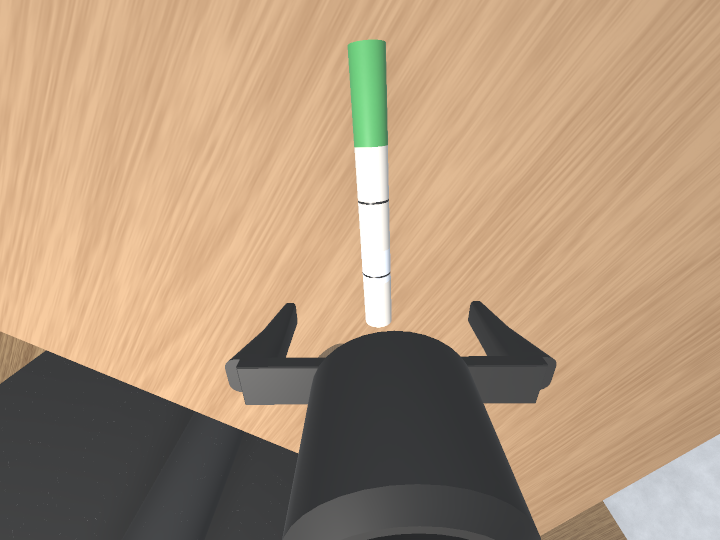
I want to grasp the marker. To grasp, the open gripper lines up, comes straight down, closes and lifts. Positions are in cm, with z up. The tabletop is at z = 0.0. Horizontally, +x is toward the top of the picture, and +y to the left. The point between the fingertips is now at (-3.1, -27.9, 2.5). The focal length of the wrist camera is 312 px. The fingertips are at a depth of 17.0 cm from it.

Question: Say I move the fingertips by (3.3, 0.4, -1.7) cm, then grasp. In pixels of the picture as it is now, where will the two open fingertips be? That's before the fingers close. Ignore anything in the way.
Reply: (290, 244) and (461, 242)

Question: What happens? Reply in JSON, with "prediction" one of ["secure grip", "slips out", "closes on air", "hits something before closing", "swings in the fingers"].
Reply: {"prediction": "secure grip"}
